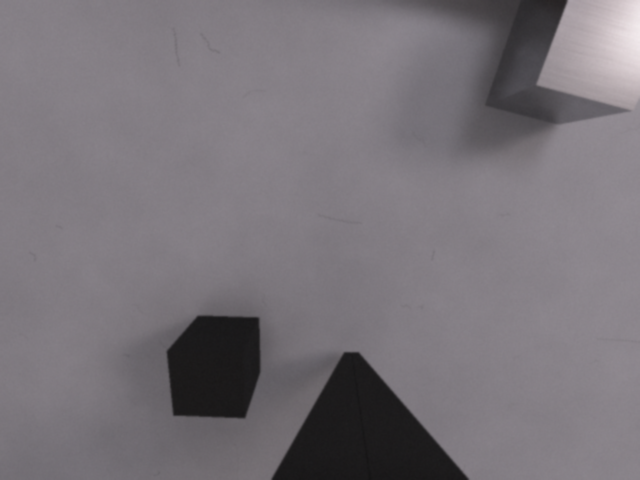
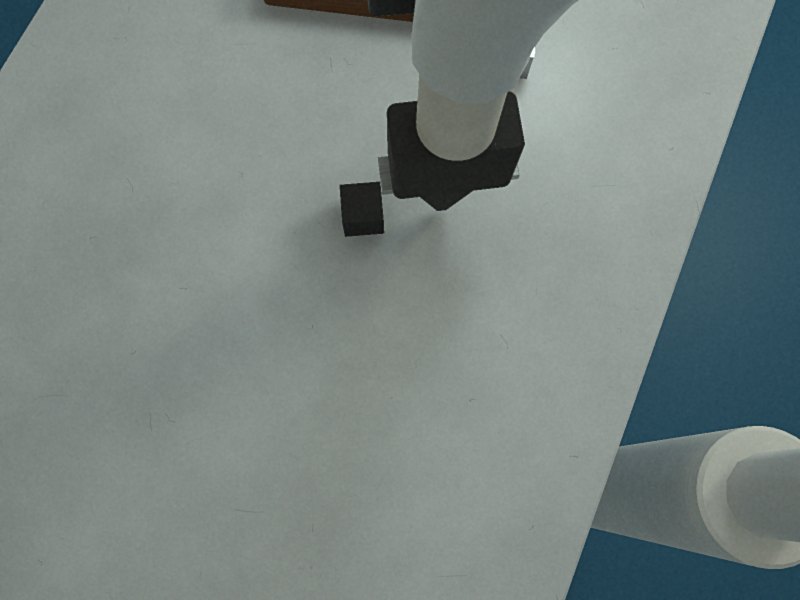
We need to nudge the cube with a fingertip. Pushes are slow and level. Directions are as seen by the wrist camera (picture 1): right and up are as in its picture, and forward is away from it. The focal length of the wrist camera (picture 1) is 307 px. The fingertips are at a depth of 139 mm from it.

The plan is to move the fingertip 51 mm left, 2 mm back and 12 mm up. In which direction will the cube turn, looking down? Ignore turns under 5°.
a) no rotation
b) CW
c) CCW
c

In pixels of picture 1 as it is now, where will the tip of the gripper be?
[238, 331]

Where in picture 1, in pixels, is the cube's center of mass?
[219, 362]
